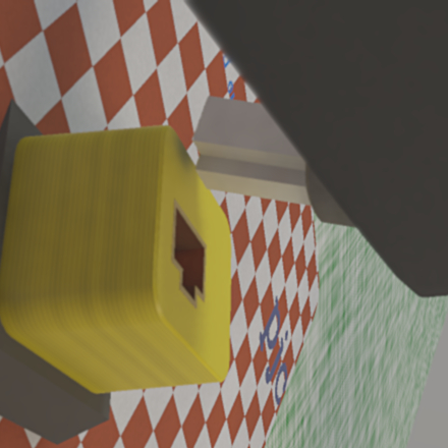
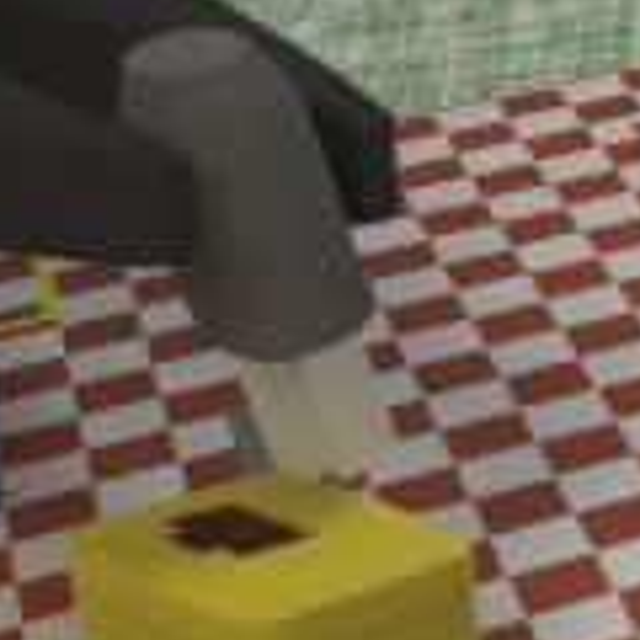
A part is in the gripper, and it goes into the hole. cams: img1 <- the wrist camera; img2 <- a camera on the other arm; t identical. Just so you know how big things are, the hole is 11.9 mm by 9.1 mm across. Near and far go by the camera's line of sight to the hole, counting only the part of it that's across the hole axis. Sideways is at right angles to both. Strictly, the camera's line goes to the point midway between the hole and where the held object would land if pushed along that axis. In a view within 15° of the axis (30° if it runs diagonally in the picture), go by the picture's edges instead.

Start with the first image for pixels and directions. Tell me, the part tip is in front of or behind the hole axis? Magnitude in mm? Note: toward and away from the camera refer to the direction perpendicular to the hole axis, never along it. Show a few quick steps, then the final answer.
The first image: tip at (212, 142), hole at (189, 252)
The second image: tip at (338, 450), hole at (237, 529)
Let g be the gap along the axis, d the offset away from the first image's camera, and s the offset downward in the first image
s ≈ -13.7 mm
In the first image it looks 4.2 mm out along the axis: 0.96 g + 0.28 d + 0.02 s = 4.2
In the second image it looks 10.0 mm across the axis (right is positive): 0.88 d - 0.48 s = 10.0
Solving: g = 3.5 mm, d = 3.9 mm
Answer: 3.9 mm behind
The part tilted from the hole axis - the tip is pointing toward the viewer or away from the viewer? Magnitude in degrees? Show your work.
If it were straight, the part would be seen about 76° from end-on
It's seen about 68° from end-on
Its rear end leans 76 - 68 = 8° toward the viewer, so its tip points away from the viewer
Answer: 8° away
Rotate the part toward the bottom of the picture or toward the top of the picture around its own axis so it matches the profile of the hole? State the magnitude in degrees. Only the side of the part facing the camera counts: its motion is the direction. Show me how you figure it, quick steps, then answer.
Across its tip, its midline runs from (201, 171) to (221, 114)
Matched to the hole, that would run from (201, 171) to (221, 114)
So it's rolled about 0°
Answer: 0°
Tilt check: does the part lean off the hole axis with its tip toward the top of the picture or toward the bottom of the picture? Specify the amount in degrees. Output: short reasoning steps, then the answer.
Tip at (212, 142)
10 mm back along its center line: (286, 153)
If it were straight, that would be at (289, 135)
The difference has a component of 18.4 px toward the bottom of the picture
At about 7.85 px/mm, that's 18.4 / 7.85 = 2.3 mm
Its rear end leans asin(2.3 / 10) = 13° that way, so its tip points toward the top of the picture
Answer: 13° up
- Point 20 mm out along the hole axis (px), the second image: (216, 331)
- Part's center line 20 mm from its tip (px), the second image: (272, 277)
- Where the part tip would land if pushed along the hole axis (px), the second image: (340, 482)
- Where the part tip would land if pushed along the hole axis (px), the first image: (185, 144)
